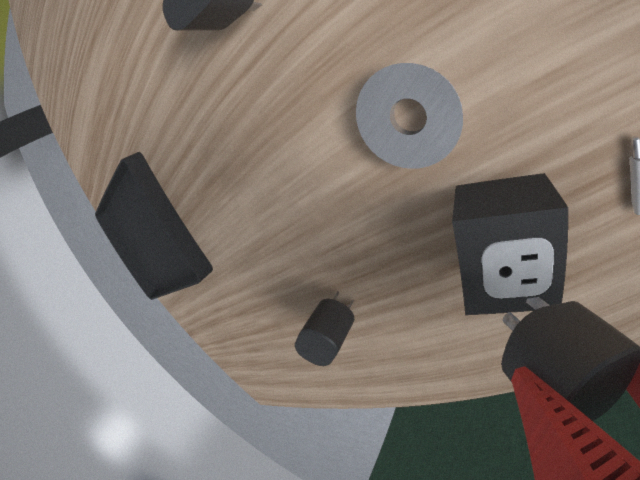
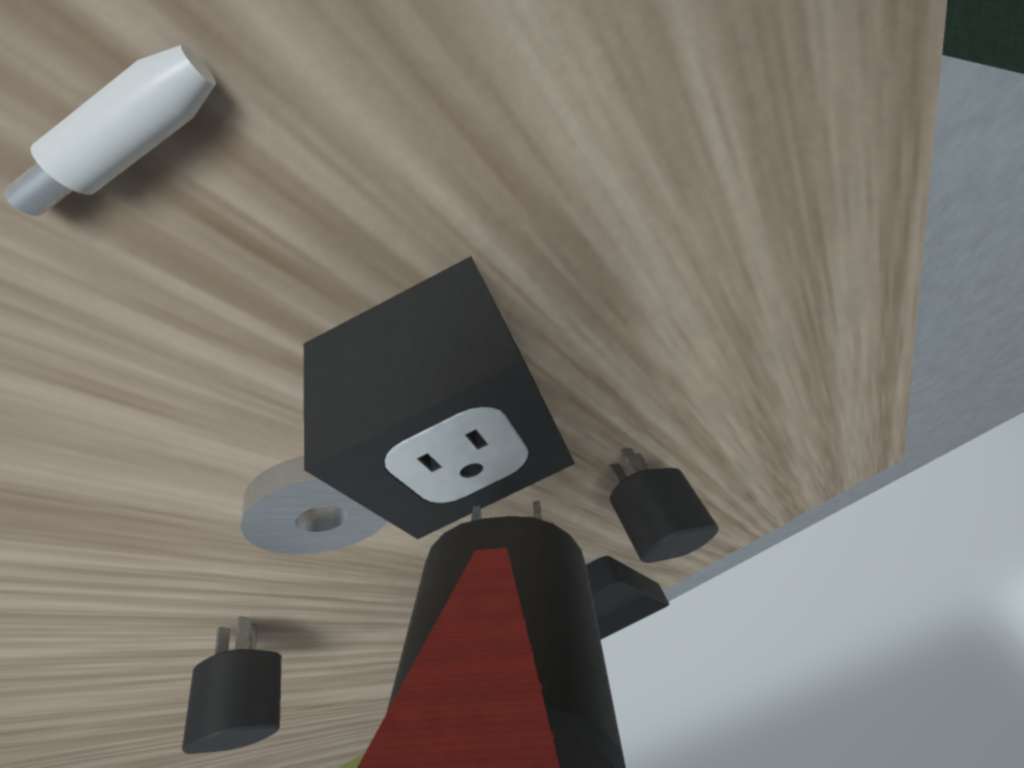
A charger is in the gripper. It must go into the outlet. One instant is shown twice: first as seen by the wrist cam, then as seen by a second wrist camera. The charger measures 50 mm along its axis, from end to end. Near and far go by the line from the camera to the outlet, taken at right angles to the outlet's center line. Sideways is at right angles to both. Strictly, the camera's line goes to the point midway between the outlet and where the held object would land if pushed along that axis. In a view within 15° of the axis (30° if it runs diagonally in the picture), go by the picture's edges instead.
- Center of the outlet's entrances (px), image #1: (518, 270)
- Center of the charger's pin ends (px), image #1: (518, 315)
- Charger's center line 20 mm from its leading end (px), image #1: (548, 342)
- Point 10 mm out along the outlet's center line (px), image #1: (520, 285)
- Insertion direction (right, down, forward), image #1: [0.40, -0.50, 0.76]
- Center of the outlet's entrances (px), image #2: (462, 460)
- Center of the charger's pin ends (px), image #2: (511, 533)
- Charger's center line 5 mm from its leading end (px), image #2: (510, 550)
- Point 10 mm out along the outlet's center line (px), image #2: (472, 495)
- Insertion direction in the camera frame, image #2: [-0.30, -0.70, 0.65]
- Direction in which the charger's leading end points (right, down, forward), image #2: [0.01, -0.37, 0.93]
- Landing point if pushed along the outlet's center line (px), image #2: (484, 454)
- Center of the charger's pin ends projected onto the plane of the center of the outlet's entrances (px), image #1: (514, 281)
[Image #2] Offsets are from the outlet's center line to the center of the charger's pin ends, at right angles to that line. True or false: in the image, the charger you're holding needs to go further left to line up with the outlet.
True
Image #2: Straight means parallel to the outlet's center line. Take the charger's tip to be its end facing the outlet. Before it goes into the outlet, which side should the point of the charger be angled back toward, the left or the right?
It should be angled back toward the left.
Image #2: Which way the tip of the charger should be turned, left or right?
It should be turned to the left.
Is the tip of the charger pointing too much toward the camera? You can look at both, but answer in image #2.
No
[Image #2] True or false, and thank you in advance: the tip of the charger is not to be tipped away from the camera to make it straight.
True
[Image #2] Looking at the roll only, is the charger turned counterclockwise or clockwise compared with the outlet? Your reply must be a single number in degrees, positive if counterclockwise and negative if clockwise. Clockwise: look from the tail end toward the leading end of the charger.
-17
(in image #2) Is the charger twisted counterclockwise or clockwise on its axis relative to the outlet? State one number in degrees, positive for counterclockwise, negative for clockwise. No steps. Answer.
-17
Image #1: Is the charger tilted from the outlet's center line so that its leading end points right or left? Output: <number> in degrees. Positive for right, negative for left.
-31
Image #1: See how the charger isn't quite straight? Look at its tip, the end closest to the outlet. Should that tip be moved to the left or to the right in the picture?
Right
